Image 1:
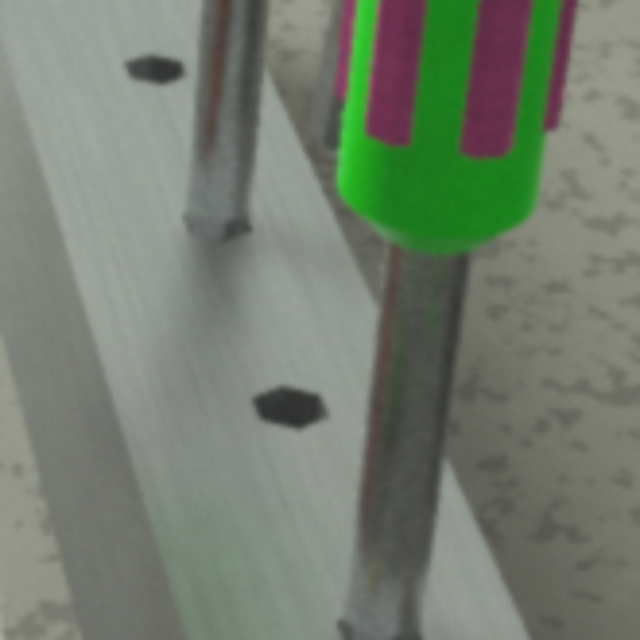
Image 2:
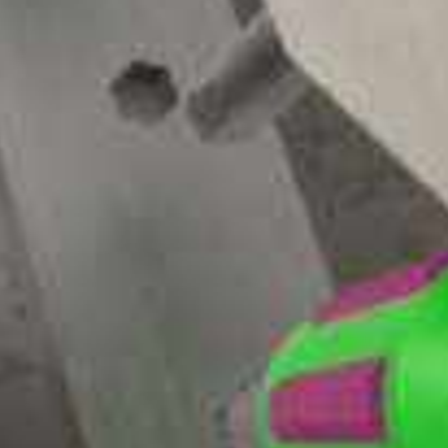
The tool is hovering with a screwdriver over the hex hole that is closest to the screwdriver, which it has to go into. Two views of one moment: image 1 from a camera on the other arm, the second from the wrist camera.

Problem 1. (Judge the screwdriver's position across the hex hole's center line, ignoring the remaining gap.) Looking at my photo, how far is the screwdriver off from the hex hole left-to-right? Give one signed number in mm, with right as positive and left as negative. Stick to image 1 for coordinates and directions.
+2.3 mm
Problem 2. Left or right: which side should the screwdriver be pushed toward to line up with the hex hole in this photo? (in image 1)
left
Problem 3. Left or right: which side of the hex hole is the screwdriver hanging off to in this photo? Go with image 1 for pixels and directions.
right
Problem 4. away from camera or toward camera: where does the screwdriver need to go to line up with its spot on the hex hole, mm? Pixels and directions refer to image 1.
away from camera, 8.8 mm
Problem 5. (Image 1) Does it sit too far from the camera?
No.
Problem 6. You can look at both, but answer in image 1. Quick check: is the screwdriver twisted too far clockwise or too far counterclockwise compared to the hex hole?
counterclockwise
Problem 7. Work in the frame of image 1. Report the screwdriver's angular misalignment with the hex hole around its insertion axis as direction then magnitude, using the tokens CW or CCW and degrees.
CCW 10
